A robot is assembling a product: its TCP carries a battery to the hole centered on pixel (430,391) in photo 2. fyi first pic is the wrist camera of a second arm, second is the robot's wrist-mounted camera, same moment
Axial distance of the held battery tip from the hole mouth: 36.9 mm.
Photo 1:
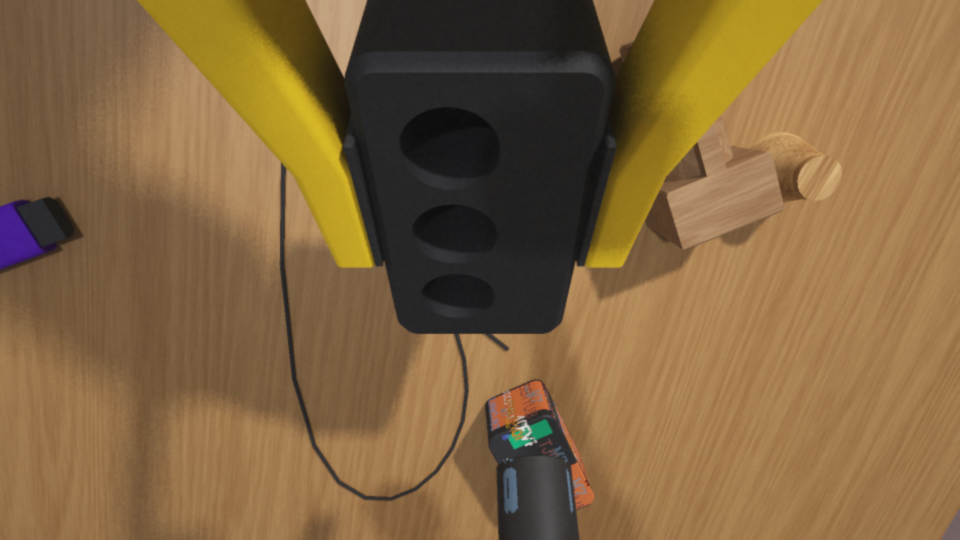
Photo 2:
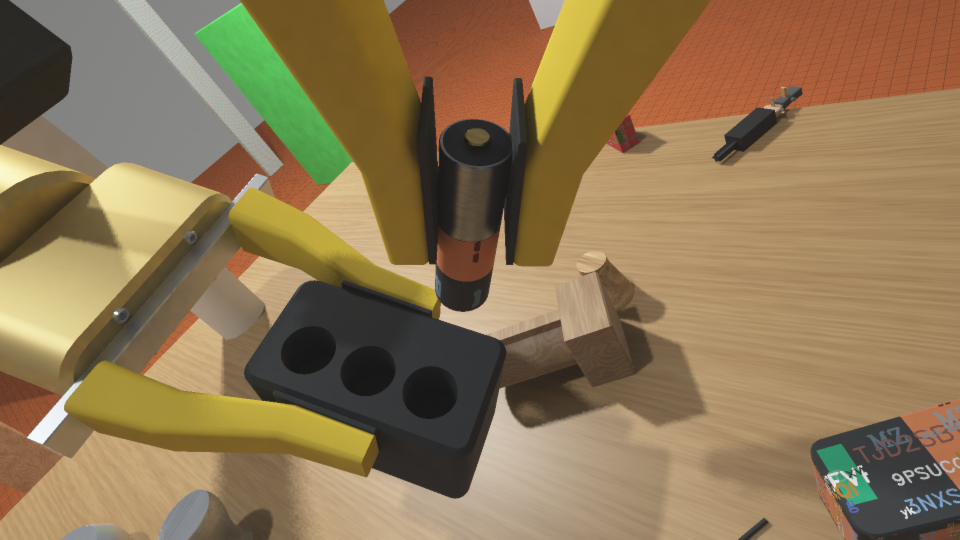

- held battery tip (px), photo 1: [533, 465]
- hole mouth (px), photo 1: [457, 297]
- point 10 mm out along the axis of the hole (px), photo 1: [456, 334]
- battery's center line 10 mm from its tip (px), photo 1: [537, 522]
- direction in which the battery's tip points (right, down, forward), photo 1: [-0.01, -0.80, 0.60]
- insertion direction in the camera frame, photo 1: [0.00, -0.78, 0.63]
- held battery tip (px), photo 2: [462, 289]
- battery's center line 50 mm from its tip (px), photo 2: [477, 141]
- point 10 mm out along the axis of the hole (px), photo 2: [429, 378]
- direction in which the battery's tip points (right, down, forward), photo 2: [-0.08, 0.59, 0.80]
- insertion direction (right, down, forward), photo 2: [-0.05, 0.59, 0.81]
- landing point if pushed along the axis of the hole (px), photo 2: [459, 353]
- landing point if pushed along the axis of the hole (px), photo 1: [523, 306]

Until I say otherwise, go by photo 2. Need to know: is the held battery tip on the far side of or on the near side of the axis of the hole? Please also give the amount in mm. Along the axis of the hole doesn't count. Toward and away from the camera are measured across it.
far side, 13 mm

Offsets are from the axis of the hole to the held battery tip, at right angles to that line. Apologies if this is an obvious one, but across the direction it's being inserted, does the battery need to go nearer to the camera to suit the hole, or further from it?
nearer

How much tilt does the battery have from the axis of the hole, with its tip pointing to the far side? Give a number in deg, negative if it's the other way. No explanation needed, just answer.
0

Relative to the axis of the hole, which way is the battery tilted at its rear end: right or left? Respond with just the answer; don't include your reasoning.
right

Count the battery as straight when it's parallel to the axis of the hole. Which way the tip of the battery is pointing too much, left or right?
It points too much to the left.
